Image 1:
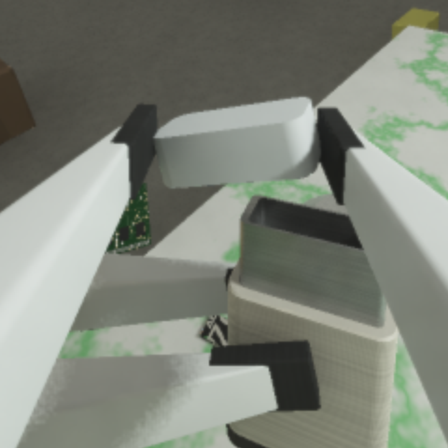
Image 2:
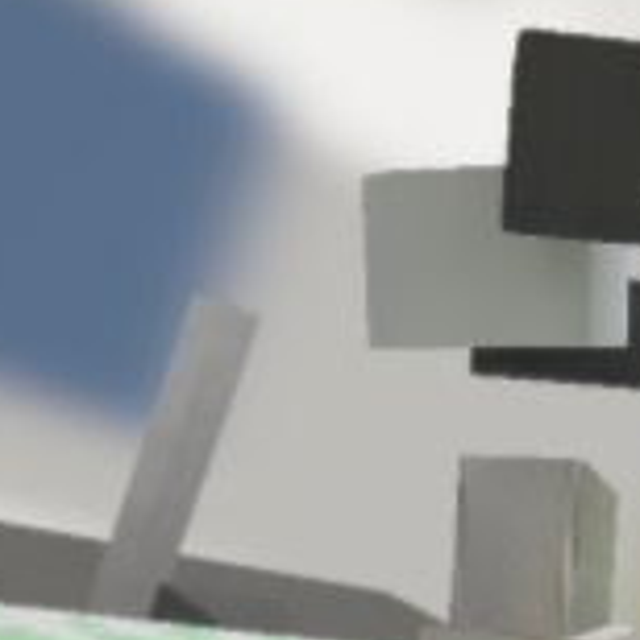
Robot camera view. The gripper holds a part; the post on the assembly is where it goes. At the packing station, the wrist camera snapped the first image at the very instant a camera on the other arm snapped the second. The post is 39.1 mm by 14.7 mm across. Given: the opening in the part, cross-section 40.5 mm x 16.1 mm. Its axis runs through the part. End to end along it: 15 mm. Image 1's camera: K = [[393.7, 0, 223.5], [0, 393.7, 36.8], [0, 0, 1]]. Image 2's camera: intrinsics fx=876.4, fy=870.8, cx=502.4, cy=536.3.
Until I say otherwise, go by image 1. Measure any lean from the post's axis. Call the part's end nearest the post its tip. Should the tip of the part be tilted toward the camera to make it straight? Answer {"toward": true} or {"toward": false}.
{"toward": false}

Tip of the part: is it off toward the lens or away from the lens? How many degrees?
Toward the lens, 4°

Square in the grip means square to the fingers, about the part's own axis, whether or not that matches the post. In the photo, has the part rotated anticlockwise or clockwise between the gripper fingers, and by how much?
It has rotated 19° clockwise between the fingers.

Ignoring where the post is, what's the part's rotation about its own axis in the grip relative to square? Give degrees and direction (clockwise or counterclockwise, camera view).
19° clockwise

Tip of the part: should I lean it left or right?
Left.

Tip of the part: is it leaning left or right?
Right.

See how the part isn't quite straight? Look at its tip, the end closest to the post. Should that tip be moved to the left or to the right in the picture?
Left

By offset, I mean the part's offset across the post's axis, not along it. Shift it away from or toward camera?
Toward

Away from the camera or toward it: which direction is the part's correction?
Toward the camera.

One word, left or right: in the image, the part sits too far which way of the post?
left
